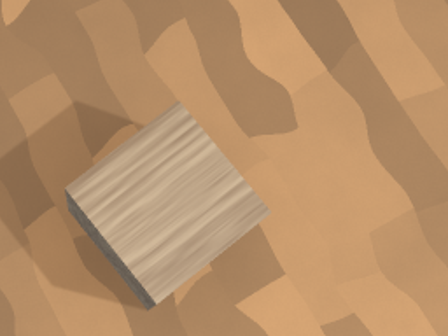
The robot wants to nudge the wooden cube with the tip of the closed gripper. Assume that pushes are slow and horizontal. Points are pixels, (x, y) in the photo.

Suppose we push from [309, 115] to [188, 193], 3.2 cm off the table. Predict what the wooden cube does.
It slides along with almost no turn.
